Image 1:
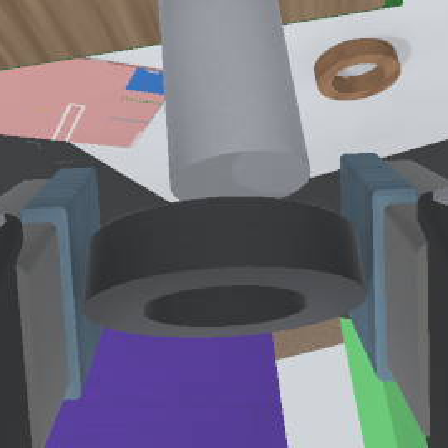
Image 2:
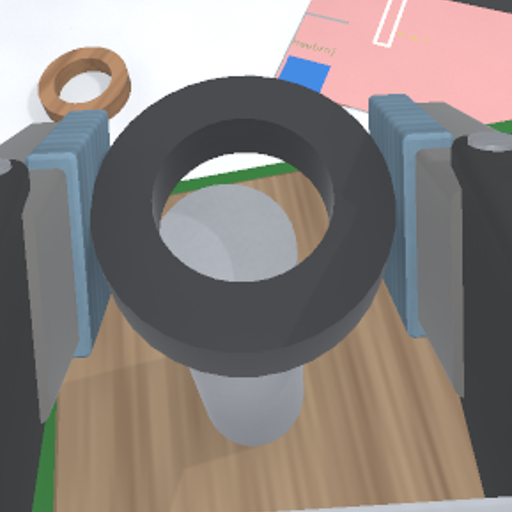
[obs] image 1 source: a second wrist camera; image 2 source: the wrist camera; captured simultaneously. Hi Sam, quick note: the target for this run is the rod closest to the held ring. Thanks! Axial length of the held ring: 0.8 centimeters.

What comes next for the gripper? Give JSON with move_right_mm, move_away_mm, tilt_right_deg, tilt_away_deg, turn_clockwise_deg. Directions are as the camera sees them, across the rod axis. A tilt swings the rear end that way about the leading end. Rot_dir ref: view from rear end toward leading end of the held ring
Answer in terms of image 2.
{"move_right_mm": -3.3, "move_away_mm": 2.2, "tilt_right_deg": -3, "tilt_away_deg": 1, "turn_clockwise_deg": 0}
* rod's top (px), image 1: [240, 182]
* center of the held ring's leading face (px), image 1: [222, 247]
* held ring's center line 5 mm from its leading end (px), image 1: [224, 286]
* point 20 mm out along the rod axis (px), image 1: [259, 330]
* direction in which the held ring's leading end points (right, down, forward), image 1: [-0.05, -0.84, 0.54]
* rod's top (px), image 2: [223, 249]
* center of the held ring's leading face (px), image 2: [244, 225]
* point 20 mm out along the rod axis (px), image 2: [205, 169]
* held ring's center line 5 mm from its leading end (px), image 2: [243, 204]
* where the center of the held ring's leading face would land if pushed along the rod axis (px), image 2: [249, 259]
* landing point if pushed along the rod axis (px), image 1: [215, 180]
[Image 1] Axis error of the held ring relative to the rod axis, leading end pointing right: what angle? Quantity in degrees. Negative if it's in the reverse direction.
3
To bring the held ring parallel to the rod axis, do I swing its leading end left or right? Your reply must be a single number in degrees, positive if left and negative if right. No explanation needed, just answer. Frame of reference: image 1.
3
